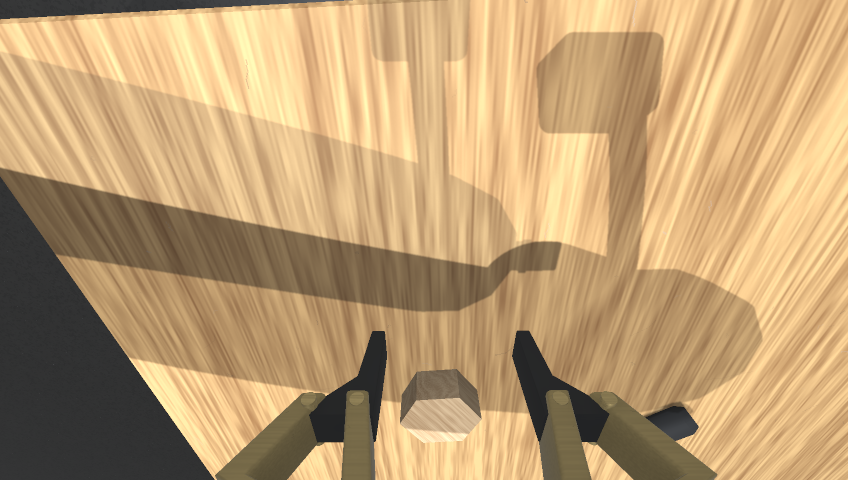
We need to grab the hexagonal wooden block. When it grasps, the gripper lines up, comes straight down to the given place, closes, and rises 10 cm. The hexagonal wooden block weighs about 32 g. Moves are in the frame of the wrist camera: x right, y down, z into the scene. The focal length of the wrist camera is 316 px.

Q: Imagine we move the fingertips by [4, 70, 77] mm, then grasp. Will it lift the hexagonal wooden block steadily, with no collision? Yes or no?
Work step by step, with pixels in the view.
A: Open fingertips: [406, 412] and [486, 411]
Their height above the table: 32 mm
Way in: clear.
Between the pads: nothing. They close 9 mm short of it.
Answer: No

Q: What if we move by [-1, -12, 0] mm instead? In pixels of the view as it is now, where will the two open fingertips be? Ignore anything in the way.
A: [384, 316] and [512, 315]

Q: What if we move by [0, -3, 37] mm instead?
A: [394, 315] and [494, 314]
